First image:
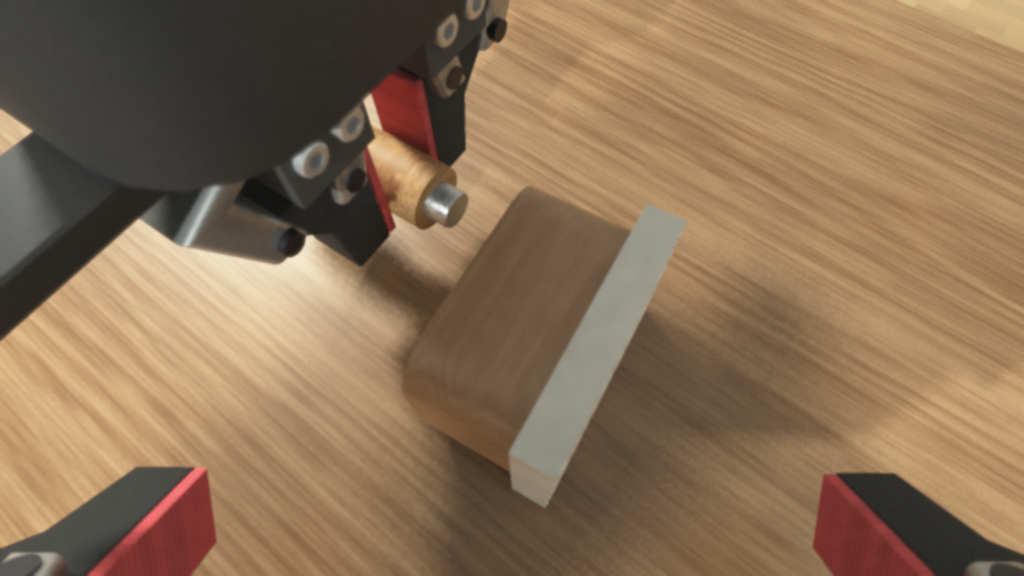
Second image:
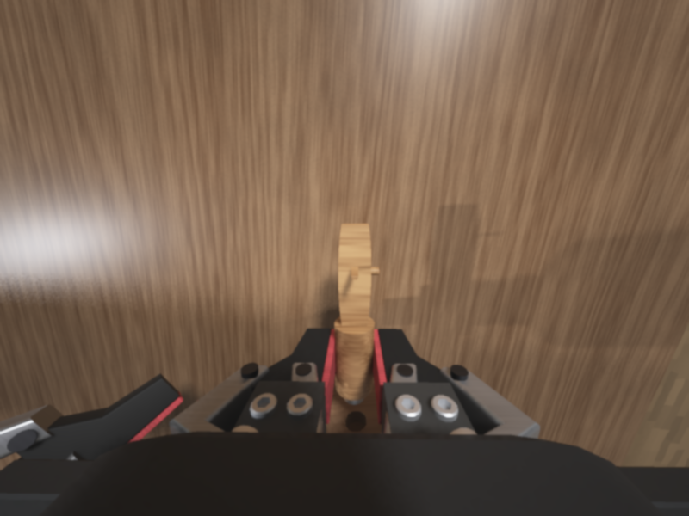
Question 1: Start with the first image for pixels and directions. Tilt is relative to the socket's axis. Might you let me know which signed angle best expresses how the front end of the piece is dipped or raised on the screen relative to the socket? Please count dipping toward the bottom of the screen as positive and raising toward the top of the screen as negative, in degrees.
+4°
